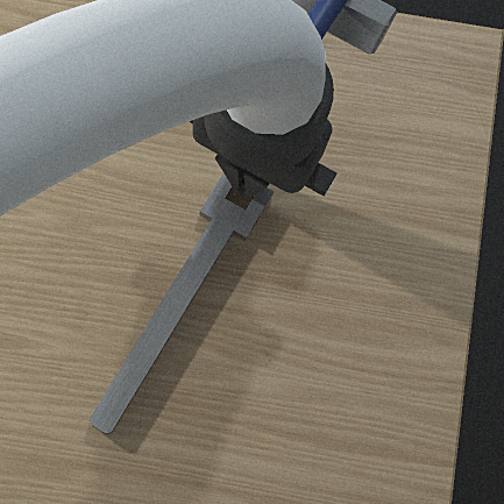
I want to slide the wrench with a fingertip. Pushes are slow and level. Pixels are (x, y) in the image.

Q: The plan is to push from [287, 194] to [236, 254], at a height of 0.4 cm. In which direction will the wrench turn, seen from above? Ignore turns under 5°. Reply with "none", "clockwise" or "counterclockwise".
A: none
